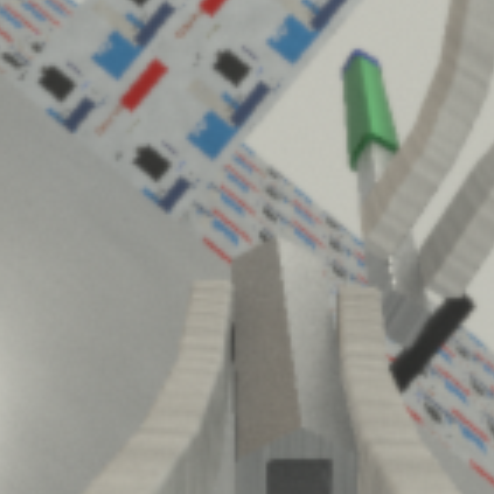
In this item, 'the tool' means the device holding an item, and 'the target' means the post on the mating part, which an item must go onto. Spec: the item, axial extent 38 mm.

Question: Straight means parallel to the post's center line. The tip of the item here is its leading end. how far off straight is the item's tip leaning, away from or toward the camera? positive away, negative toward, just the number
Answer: -9°
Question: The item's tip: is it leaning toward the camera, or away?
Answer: toward
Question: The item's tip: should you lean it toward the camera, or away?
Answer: away
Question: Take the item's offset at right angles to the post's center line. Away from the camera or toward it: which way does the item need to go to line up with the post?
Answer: away
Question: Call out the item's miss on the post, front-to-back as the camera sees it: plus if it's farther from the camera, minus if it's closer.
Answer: -6.3 mm
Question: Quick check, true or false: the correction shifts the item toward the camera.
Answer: False
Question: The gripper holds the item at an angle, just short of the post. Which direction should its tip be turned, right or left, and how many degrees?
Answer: Right, 6 degrees
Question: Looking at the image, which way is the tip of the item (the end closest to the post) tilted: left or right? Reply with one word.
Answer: left
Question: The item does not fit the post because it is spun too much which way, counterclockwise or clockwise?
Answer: counterclockwise
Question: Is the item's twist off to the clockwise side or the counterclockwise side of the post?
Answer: counterclockwise
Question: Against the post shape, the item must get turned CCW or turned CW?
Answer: CW
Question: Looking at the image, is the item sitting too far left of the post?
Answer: Yes
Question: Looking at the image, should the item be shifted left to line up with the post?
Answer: No
